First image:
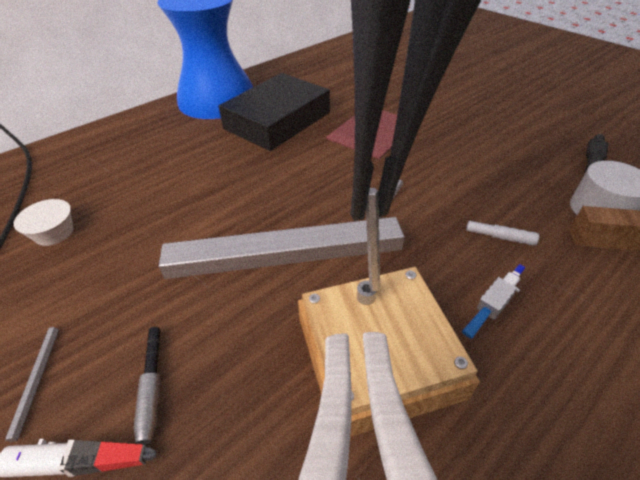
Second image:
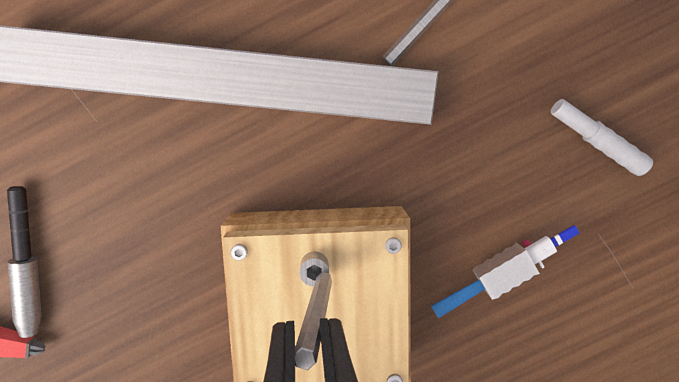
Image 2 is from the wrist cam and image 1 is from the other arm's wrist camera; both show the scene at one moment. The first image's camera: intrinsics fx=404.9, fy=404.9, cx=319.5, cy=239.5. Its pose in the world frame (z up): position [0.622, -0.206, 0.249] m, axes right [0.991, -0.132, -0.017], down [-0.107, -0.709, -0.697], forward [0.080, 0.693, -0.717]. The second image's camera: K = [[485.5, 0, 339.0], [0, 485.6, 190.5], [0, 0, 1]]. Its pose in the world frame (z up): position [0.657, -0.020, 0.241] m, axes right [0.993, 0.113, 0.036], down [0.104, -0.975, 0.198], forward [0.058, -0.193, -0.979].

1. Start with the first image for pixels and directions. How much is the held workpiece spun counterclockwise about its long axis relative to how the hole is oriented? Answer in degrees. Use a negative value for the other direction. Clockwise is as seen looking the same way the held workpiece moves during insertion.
12

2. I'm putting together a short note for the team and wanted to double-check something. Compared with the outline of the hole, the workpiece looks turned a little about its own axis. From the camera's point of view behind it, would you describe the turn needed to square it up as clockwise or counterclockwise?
Clockwise

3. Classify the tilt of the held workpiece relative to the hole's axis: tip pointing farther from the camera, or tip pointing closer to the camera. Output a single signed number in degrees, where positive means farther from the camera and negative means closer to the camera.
-3

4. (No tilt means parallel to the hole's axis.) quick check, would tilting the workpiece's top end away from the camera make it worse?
yes

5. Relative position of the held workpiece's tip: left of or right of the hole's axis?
Right

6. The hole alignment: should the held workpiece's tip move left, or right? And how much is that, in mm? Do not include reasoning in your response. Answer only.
Left, 4 mm

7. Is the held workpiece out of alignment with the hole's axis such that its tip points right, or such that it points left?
Right

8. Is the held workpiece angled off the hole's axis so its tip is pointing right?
Yes
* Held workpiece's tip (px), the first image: (374, 287)
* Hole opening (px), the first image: (367, 288)
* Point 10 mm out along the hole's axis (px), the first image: (368, 276)
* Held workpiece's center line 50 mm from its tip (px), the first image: (372, 211)
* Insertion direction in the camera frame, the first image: [0.02, 0.70, 0.72]
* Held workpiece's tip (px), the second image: (324, 279)
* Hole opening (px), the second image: (314, 272)
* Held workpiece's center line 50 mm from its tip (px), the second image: (309, 339)
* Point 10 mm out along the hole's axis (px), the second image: (313, 283)
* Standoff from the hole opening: 2 mm
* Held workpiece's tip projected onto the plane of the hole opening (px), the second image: (324, 277)
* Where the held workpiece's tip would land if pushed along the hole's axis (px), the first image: (374, 289)

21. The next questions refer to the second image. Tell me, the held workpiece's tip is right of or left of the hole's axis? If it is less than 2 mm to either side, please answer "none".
Right
